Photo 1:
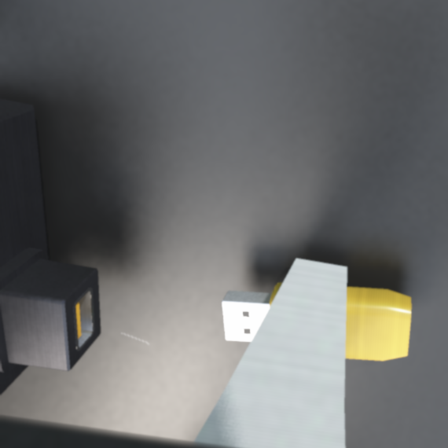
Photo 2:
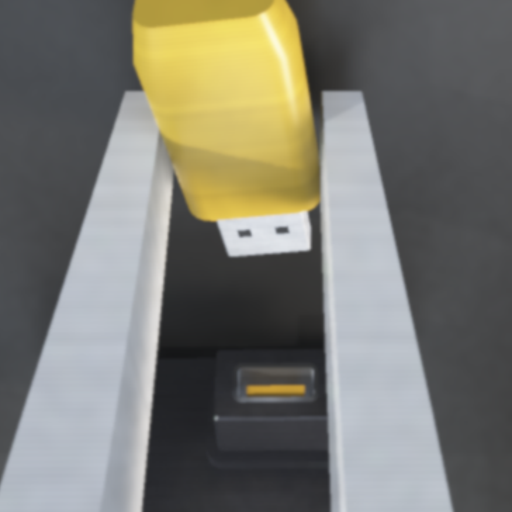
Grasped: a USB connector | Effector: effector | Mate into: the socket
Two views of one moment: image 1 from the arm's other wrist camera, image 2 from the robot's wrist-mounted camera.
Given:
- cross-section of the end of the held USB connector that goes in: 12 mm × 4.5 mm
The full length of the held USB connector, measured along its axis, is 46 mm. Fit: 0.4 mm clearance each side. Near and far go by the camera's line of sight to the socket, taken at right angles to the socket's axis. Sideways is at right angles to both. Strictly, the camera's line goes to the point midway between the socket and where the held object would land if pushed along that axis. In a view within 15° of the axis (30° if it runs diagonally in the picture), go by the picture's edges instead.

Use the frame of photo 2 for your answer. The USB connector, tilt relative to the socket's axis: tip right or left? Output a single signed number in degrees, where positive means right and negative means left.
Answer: 8.0
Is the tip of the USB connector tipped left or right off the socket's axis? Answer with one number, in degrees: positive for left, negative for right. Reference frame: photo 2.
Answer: -8.0
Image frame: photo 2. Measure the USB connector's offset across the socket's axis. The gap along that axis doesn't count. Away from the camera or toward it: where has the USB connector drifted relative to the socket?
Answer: Away from it
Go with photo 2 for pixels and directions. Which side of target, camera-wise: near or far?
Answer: Far.
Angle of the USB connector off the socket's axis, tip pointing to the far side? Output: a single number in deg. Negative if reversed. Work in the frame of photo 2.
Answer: 0.9
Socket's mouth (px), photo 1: (84,319)
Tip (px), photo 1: (226,315)
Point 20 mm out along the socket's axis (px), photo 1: (172,332)
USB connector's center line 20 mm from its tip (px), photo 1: (306,320)
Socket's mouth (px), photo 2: (275,382)
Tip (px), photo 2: (269,241)
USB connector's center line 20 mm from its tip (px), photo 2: (246,154)
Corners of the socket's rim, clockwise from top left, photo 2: (238,368), (313,367), (314,396), (237,397)
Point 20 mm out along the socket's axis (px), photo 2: (274,322)
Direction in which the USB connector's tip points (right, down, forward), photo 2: [0.13, 0.64, 0.75]
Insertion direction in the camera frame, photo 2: [-0.01, 0.66, 0.75]
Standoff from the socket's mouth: 29.9 mm
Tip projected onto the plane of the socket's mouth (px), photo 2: (271,340)
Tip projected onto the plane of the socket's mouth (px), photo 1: (103,295)
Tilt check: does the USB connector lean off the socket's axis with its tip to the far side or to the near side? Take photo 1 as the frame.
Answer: Far side
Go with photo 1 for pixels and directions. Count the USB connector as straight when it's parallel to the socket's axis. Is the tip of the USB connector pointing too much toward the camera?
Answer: No
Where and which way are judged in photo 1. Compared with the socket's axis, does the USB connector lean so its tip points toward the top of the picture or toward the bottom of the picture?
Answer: Down
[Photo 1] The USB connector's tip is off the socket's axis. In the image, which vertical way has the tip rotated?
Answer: Down
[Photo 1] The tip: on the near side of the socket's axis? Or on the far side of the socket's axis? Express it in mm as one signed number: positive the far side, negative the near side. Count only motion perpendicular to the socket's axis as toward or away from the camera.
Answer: 5.1
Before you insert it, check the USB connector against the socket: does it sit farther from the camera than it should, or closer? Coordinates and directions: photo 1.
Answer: Farther
